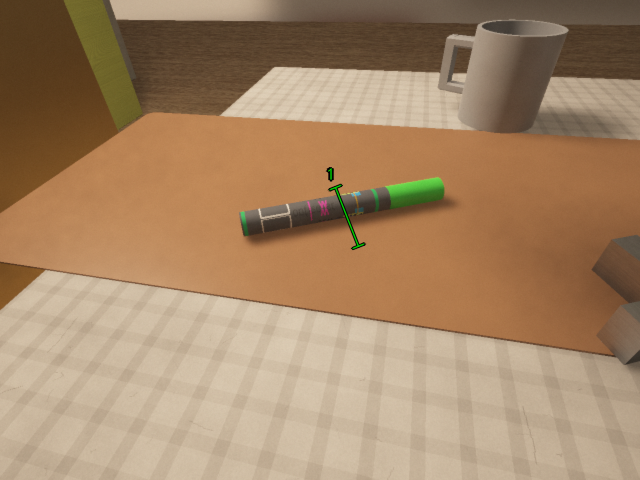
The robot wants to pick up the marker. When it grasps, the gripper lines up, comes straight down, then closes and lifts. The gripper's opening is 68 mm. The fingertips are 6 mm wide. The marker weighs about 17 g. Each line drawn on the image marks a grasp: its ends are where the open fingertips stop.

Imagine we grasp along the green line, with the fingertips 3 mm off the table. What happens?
It's held firmly, and lifts cleanly.
